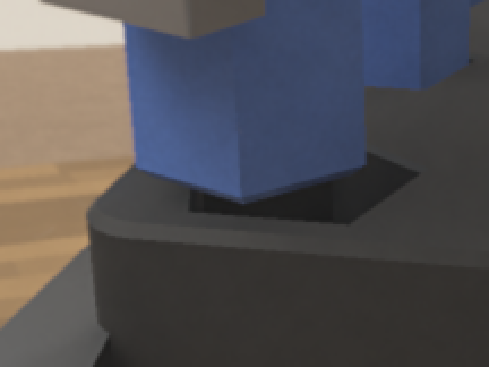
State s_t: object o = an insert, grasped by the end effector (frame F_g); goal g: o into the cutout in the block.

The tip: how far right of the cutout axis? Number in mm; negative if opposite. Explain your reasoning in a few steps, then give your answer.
Tip at (256, 164), cutout at (299, 174)
Gap along the axis ≈ 2.4 mm
Pushed straight in, it lands at (257, 186)
Its miss has a component of 42.7 px left
Scale that way ≈ 10.09 px/mm
Offset = 42.7 / 10.09 = 4.2 mm
Answer: -4.2
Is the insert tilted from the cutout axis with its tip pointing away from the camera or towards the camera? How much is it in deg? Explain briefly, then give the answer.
Tip at (256, 164)
10 mm back along its center line: (250, 66)
If it were straight, that would be at (251, 67)
The difference has a component of 0.9 px away from the camera
At about 3.24 px/mm, that's 0.9 / 3.24 = 0.3 mm
Its rear end leans asin(0.3 / 10) = 2° that way, so its tip points towards the camera
Answer: 2° towards
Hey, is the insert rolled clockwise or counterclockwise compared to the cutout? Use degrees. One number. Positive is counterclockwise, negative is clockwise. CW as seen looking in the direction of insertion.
-25
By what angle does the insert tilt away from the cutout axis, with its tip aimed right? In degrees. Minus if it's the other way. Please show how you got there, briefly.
Tip at (256, 164)
10 mm back along its center line: (250, 66)
If it were straight, that would be at (251, 67)
The difference has a component of 0.7 px left
At about 10.62 px/mm, that's 0.7 / 10.62 = 0.1 mm
Its rear end leans asin(0.1 / 10) = 1° that way, so its tip points right
Answer: 1
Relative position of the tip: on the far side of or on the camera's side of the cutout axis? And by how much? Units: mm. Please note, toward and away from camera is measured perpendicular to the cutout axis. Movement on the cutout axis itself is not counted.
2.6 mm to the camera's side
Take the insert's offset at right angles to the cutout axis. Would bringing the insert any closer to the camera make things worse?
Yes
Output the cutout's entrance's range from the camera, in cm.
12.9 cm
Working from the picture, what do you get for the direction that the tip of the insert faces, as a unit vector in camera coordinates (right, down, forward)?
[-0.01, 0.94, 0.34]
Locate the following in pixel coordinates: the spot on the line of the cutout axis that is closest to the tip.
(298, 152)
